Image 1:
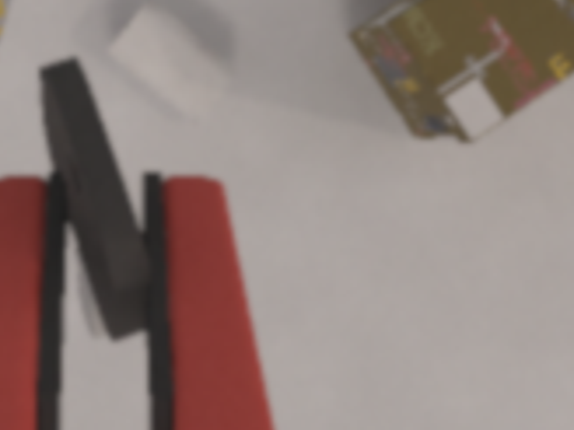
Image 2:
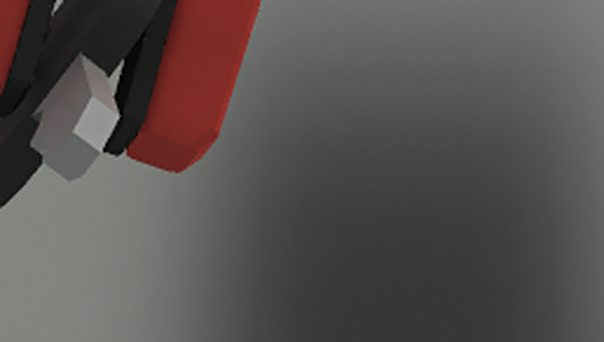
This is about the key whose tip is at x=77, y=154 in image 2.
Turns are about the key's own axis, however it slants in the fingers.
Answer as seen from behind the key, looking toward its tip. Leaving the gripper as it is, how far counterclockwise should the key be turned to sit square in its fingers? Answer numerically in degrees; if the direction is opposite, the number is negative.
-18.5
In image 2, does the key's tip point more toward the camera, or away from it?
toward
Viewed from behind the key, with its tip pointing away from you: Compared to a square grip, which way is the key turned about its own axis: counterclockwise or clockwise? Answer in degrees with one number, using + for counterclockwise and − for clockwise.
18.5
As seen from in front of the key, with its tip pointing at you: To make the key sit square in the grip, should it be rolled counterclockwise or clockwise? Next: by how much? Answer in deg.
18.5 degrees counterclockwise
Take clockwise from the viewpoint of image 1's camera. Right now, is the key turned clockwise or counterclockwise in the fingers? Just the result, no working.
counterclockwise
